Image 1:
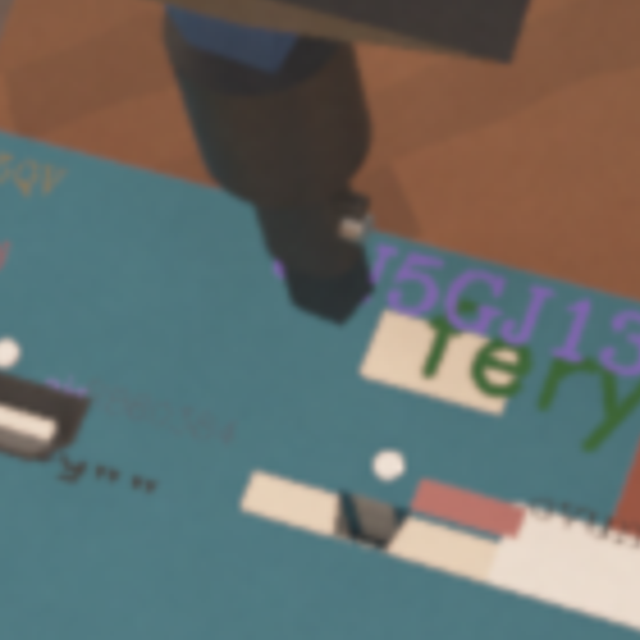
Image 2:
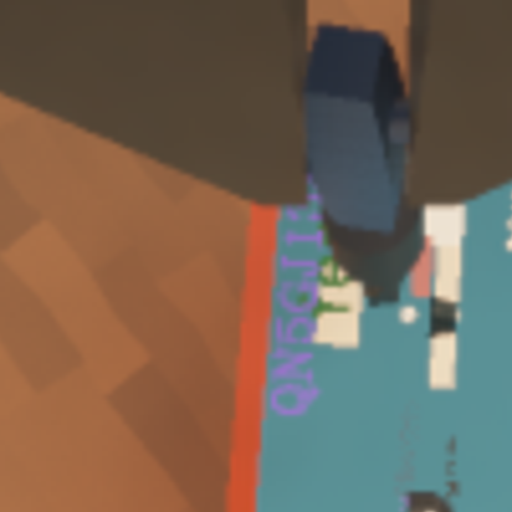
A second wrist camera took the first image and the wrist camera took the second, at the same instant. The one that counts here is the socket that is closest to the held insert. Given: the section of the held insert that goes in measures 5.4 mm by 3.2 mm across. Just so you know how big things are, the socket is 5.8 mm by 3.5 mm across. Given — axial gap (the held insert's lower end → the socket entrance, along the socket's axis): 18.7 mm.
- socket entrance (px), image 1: (367, 521)
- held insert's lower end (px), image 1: (331, 307)
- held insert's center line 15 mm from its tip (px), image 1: (297, 181)
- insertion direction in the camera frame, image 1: [0.16, 0.33, 0.93]
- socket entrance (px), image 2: (443, 317)
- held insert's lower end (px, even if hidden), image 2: (387, 289)
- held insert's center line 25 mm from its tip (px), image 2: (374, 221)
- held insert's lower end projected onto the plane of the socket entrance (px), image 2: (385, 337)
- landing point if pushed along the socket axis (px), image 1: (361, 421)

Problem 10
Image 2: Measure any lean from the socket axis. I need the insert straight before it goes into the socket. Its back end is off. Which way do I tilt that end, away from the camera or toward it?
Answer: Away from the camera.

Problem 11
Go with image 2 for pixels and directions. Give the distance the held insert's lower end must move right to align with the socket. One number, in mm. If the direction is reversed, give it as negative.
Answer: 7.2

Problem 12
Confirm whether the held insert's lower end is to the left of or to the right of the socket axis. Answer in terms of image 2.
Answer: left

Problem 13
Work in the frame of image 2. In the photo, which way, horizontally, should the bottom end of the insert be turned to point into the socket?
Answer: Left

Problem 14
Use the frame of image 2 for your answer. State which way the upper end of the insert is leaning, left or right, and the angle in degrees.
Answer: Left, 4 degrees

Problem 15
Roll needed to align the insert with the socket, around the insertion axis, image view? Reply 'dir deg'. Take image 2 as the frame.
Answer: ccw 7

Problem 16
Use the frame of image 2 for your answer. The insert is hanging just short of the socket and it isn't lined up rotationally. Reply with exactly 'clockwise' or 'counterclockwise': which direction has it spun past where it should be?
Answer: clockwise

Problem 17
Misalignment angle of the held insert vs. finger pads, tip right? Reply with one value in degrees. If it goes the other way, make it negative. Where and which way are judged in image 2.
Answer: 4

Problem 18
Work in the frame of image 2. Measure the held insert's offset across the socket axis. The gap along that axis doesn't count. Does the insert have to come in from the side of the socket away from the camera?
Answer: No

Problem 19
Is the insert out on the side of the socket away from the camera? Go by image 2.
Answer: No

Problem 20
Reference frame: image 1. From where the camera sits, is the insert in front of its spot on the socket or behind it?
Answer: behind

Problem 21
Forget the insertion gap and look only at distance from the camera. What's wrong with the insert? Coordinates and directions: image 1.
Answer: Too far from the camera.
